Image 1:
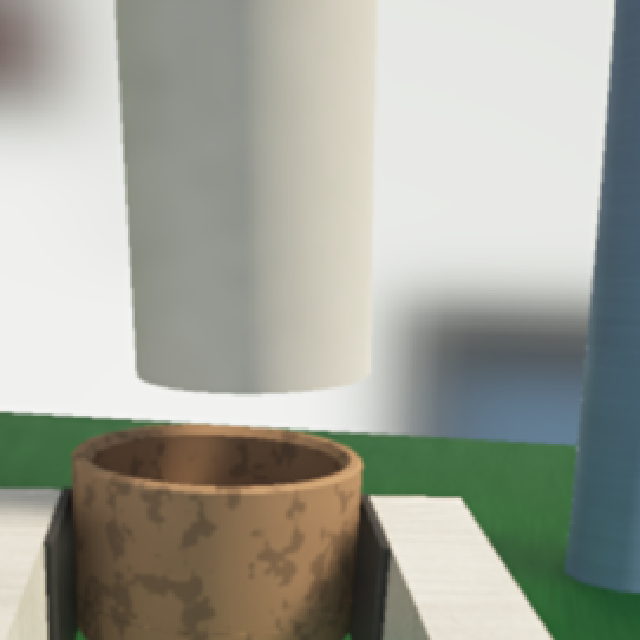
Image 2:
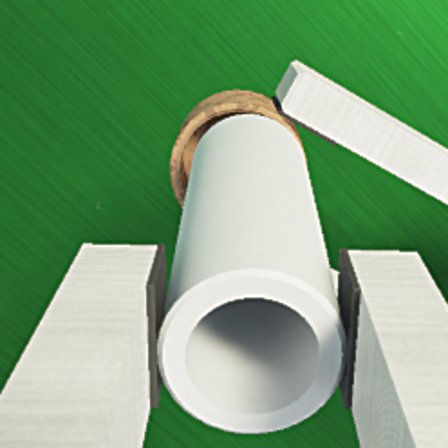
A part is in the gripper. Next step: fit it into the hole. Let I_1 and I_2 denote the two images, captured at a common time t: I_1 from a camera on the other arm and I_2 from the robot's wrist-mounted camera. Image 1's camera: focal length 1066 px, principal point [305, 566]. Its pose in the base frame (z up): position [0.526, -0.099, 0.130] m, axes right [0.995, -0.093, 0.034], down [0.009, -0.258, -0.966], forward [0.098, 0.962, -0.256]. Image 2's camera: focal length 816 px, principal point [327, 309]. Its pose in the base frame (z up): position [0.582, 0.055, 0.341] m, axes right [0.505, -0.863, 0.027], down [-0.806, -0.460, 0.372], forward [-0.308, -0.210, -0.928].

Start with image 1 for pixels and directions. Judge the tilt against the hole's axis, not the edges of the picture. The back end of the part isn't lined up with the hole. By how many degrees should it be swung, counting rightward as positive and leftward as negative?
+3°

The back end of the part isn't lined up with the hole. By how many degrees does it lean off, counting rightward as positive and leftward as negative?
-3°

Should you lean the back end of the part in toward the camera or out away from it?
away

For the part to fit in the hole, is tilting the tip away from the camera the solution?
No

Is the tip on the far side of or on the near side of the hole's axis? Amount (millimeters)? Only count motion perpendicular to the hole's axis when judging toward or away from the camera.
1 mm to the near side

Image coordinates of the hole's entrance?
[218, 453]

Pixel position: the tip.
[253, 371]

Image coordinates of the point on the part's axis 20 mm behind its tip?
[250, 212]

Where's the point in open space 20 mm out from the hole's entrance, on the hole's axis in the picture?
[221, 303]

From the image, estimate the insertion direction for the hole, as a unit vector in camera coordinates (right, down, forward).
[-0.05, 0.94, 0.33]

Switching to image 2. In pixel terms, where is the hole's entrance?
[239, 172]

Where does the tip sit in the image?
[249, 171]

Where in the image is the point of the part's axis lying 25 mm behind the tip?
[249, 201]

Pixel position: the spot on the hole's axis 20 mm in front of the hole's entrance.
[238, 191]

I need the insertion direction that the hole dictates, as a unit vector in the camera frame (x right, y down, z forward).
[-0.09, -0.40, 0.91]

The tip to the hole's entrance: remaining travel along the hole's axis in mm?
11 mm

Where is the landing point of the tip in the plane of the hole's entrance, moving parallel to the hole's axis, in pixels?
[249, 161]

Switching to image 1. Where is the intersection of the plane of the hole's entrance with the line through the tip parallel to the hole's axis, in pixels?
[250, 455]

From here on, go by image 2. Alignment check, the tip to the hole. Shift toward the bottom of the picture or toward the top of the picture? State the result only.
Down
